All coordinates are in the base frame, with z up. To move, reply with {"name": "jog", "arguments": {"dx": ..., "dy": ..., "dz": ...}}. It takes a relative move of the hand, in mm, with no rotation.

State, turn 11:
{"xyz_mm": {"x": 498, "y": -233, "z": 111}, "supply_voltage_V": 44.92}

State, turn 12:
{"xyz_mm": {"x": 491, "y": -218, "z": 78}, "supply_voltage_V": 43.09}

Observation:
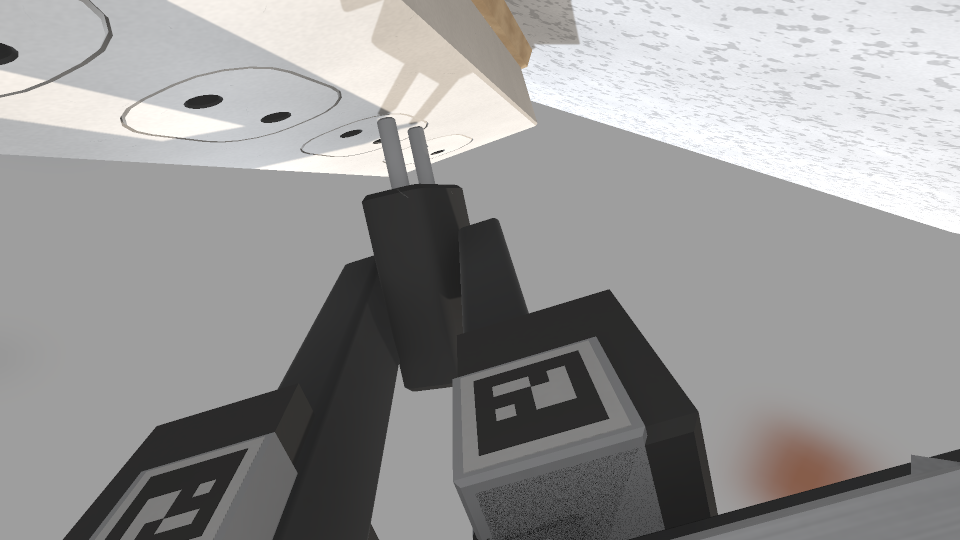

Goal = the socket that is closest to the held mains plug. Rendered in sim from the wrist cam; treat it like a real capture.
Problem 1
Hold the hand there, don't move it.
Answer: {"name": "jog", "arguments": {"dx": 0, "dy": 0, "dz": 0}}
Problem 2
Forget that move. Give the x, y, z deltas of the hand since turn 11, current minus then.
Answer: {"x": -7, "y": 15, "z": -33}
